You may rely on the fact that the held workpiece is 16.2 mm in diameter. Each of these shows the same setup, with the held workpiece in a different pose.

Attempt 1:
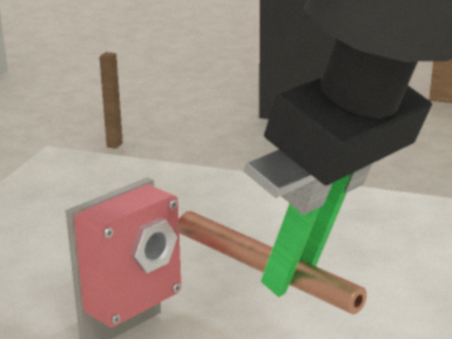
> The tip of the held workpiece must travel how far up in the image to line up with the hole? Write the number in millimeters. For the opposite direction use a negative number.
-21
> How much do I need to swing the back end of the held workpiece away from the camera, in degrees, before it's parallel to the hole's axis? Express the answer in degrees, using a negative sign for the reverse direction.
1
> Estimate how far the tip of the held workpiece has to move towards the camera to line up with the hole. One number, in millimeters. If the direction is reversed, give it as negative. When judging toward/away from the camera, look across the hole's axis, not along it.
13
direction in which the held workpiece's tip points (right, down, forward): [-0.72, -0.36, 0.60]

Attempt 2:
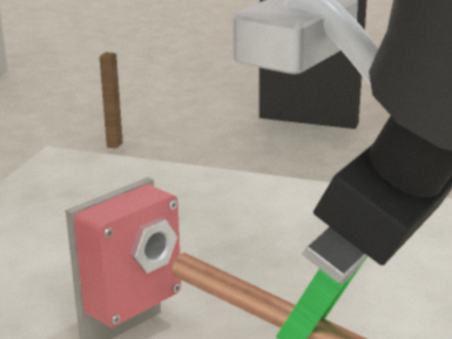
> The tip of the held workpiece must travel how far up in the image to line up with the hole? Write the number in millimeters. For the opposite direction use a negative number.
4
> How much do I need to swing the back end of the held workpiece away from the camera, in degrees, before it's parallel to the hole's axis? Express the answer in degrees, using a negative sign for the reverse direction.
-15
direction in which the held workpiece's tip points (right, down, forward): [-0.85, -0.40, 0.34]

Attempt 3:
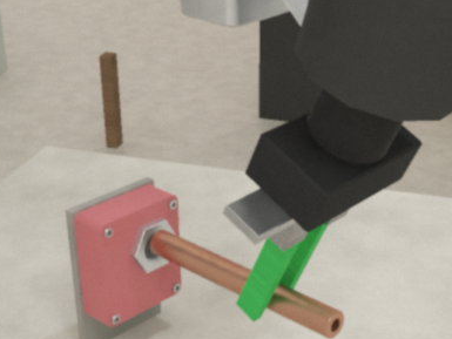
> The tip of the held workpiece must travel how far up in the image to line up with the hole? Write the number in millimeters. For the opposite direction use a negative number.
-3
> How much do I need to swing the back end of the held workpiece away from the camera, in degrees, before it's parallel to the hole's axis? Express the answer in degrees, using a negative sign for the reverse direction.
0
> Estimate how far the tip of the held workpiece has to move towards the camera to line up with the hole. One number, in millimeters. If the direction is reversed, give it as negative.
-4
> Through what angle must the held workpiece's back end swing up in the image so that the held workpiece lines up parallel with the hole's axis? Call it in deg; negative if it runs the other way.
0
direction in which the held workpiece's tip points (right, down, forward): [-0.74, -0.36, 0.58]

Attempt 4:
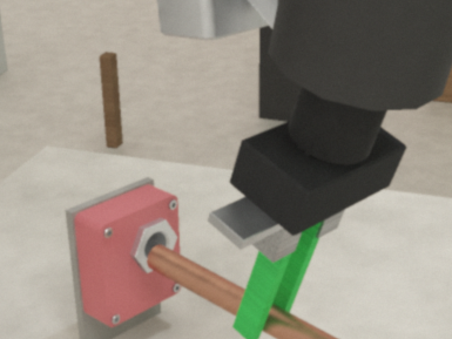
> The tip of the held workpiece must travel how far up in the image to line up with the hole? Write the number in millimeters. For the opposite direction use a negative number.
6
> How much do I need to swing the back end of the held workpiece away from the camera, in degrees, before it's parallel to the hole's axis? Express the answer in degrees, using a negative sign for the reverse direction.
-2
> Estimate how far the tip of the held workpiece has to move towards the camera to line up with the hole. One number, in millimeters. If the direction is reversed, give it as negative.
-10
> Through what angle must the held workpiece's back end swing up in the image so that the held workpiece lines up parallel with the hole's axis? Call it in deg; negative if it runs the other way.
2
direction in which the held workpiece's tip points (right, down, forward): [-0.73, -0.39, 0.55]

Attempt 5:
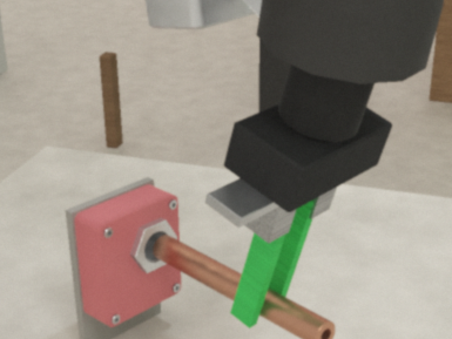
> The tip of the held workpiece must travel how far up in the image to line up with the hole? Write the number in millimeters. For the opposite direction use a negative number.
-2
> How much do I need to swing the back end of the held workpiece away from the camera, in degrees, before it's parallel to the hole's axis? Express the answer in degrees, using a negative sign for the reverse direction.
3
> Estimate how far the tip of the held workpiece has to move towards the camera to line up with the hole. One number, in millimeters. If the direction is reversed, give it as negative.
4
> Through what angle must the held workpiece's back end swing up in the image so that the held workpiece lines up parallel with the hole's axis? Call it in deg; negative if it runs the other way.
2
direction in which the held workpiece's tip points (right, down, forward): [-0.69, -0.38, 0.62]

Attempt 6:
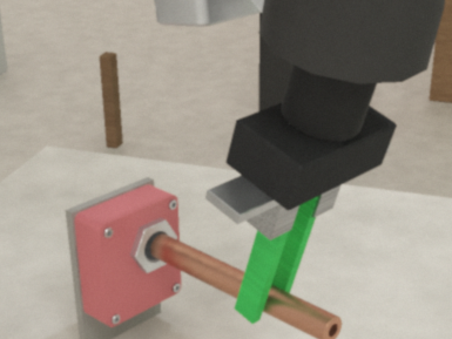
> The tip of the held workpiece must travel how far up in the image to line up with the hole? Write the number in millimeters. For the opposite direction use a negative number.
-1
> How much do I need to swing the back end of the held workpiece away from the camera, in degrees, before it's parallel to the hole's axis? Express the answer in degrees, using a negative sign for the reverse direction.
0
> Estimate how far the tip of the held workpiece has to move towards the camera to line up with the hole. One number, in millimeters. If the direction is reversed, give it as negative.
2
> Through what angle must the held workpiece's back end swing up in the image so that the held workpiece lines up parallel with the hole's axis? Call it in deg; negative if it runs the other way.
0
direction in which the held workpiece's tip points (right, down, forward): [-0.73, -0.36, 0.57]

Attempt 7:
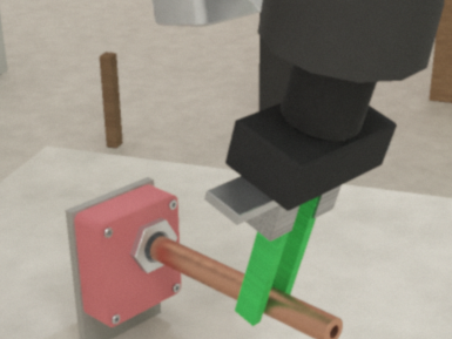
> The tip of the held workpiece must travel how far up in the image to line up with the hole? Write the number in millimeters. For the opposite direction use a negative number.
0
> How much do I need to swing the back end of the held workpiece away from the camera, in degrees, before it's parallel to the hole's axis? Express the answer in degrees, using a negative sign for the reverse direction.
0
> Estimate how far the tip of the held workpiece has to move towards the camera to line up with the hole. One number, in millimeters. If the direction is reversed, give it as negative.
0
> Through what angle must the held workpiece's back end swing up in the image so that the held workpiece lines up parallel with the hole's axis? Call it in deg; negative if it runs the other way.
0
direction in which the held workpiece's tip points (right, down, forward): [-0.74, -0.36, 0.58]

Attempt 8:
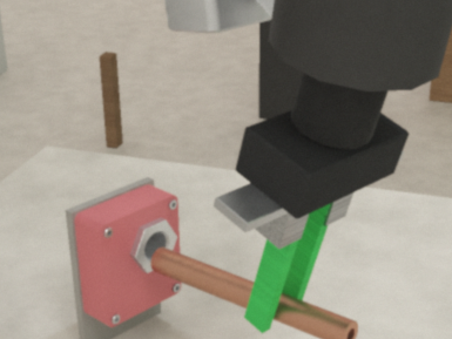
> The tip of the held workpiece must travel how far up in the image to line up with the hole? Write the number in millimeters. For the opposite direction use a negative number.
6
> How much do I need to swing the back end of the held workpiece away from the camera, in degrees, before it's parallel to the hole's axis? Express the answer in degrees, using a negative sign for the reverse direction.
-4
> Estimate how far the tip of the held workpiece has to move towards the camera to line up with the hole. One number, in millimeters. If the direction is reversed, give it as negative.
-4
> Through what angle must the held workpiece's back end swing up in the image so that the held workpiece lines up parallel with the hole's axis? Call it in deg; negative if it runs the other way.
-4
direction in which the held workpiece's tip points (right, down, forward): [-0.80, -0.32, 0.51]
